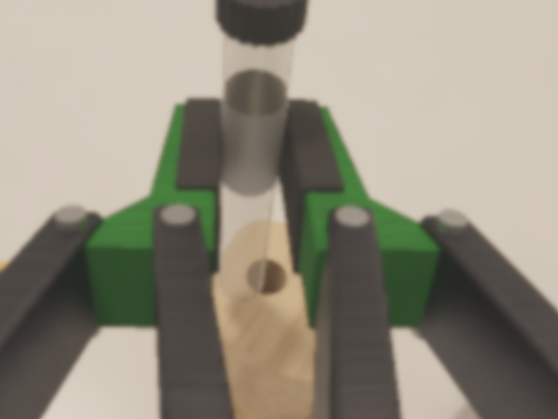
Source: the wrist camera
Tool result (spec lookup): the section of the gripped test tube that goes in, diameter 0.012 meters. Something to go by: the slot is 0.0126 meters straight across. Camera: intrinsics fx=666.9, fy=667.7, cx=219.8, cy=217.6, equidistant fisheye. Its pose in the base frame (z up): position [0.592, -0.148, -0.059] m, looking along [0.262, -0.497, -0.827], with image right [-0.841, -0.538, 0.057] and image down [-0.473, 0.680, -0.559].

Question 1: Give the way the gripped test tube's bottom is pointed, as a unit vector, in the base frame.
[-0.03, -0.04, -1.00]
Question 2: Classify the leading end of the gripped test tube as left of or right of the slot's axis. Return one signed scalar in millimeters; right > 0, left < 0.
-6.9
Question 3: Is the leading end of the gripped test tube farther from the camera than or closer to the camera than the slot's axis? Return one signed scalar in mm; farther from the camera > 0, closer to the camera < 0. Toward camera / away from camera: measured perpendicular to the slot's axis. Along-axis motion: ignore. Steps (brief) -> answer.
Bottom at [240, 283], slot at [266, 276]
Gap along the axis ≈ 12.1 mm
Pushed straight in, it lands at [237, 303]
Its miss has a component of 31.8 px closer to the camera
Scale that way ≈ 3.01 px/mm
Offset = 31.8 / 3.01 = 10.6 mm
So: -10.6
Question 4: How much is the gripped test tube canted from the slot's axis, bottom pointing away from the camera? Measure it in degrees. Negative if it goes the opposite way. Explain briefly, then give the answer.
If it were straight, the gripped test tube would be seen about 29° from end-on
It's seen about 28° from end-on
Its top leans 29 - 28 = 1° closer to the camera, so its bottom points farther from the camera
So: 1
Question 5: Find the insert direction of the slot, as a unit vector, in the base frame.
[0.00, 0.00, -1.00]
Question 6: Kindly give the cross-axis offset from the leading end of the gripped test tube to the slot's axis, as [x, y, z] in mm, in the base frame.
[-2.7, -12.3, 0.0]
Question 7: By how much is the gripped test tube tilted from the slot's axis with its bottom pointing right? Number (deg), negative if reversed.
2
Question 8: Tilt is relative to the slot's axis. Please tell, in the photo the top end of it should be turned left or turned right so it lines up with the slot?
right
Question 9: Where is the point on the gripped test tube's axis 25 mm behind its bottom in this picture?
[244, 234]
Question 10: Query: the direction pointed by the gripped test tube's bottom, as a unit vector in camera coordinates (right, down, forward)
[-0.01, 0.55, 0.84]
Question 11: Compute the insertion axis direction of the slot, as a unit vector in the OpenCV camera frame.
[-0.06, 0.56, 0.83]
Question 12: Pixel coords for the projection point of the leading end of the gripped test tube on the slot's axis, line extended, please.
[271, 255]
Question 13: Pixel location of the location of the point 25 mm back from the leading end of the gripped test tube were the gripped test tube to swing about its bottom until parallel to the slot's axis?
[249, 233]
